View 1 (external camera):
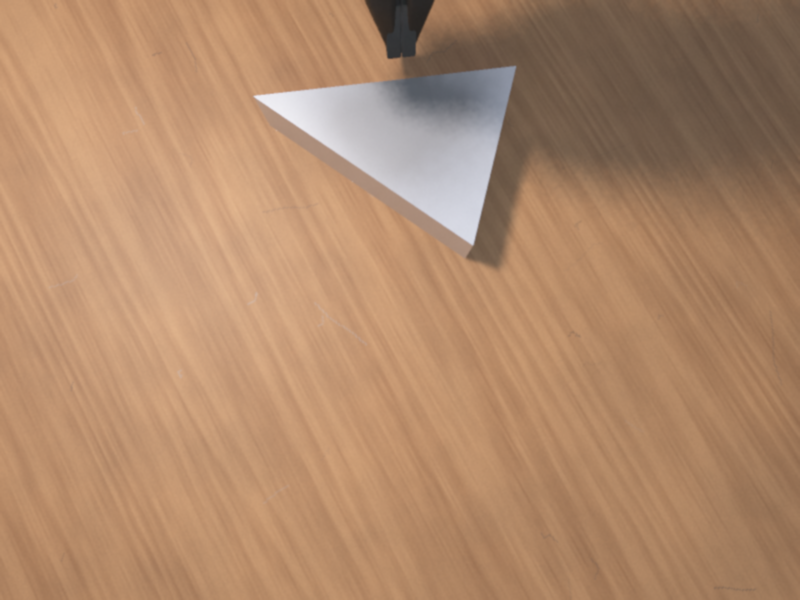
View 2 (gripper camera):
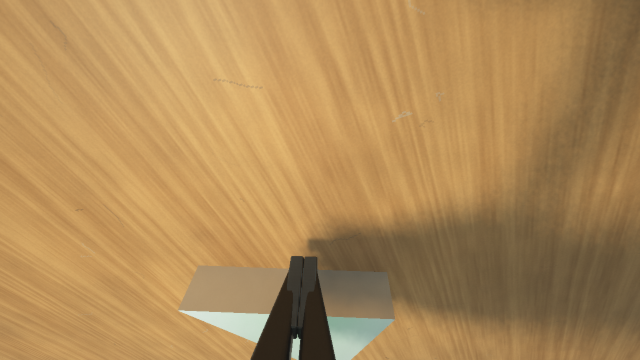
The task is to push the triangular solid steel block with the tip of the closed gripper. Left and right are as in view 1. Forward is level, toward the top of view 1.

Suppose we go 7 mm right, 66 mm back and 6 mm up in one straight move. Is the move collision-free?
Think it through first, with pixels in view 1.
Path of the gripper's tip: (400, 47) to (418, 194)
Height above the table: 12 mm to 18 mm
After 18 mm, a finger hits the triangular solid steel block at (423, 78).
Answer: No
